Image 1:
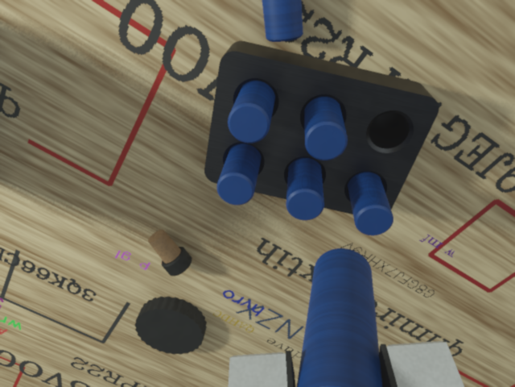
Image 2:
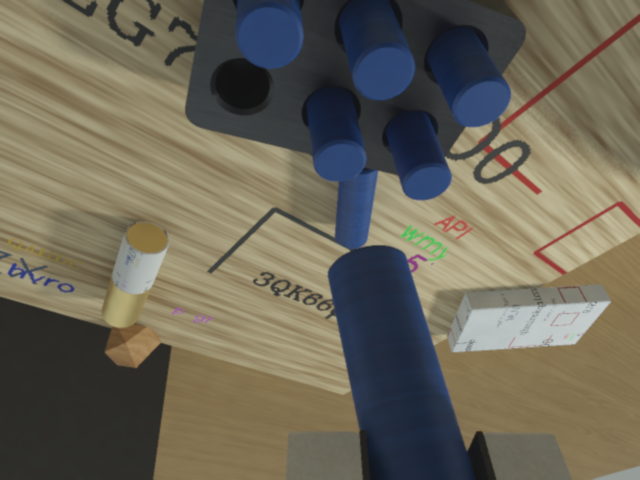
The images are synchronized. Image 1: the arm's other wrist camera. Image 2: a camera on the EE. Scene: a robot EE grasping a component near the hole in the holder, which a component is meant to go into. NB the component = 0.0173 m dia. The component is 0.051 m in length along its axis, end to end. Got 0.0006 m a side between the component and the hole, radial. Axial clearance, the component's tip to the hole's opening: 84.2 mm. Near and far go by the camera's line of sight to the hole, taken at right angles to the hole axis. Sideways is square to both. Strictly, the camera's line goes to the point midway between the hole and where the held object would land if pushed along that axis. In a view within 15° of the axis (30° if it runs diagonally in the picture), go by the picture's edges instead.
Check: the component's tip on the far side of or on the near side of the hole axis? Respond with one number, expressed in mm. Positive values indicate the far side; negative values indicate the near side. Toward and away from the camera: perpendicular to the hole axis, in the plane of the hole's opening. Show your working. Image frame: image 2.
Image 2: tip at (365, 263), hole at (242, 88)
Image 1: tip at (342, 271), hole at (389, 132)
Let g be the gap along the axis, d the offset away from image 2's camera, and s the offset to the right in image 2
s ≈ 29.3 mm
In image 2 it looks 33.3 mm out along the axis: 0.51 g + 0.85 d - 0.14 s = 33.3
In image 1 it looks 32.2 mm out along the axis: 0.44 g - 0.82 d - 0.35 s = 32.2
Solving: g = 84.3 mm, d = -6.6 mm
Answer: -6.6

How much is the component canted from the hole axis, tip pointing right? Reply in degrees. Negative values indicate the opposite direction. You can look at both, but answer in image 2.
-5

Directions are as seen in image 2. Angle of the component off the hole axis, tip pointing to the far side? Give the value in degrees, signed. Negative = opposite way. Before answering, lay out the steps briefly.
If it were straight, the component would be seen about 52° from end-on
It's seen about 63° from end-on
Its tail end leans 63 - 52 = 11° to the far side, so its tip points to the near side
Answer: -11

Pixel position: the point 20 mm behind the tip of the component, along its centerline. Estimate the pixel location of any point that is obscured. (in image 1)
(341, 314)

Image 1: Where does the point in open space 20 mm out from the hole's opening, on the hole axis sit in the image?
(398, 150)

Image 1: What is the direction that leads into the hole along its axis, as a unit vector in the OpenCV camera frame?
[0.10, -0.53, 0.84]

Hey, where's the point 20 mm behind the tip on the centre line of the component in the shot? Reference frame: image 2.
(389, 353)

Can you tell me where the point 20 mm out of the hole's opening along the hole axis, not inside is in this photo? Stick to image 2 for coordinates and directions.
(241, 122)

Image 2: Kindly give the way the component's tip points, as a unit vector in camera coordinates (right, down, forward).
[-0.17, -0.84, 0.51]

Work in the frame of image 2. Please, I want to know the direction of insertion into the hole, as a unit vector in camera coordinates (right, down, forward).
[-0.08, -0.75, 0.66]

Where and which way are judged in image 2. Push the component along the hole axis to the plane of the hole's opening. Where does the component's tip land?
(328, 65)

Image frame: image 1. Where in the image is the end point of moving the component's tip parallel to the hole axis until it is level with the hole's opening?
(327, 151)
